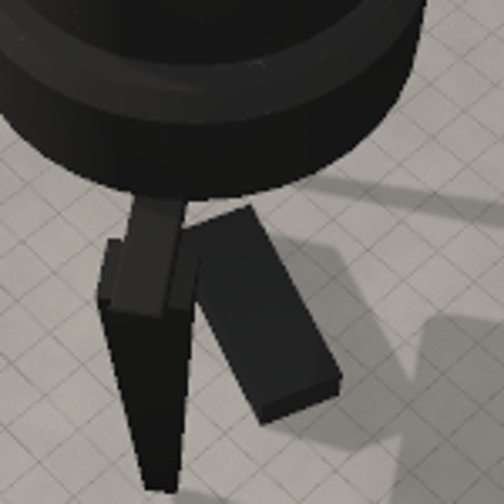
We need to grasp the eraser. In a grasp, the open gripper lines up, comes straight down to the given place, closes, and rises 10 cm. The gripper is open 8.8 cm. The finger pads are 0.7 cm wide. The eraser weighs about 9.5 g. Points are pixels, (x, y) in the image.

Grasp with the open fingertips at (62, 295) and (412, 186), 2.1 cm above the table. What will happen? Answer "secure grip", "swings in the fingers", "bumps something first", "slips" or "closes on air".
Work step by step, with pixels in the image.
Way in: clear.
Between the pads: nothing. They close 1.0 cm short of it.
Answer: closes on air
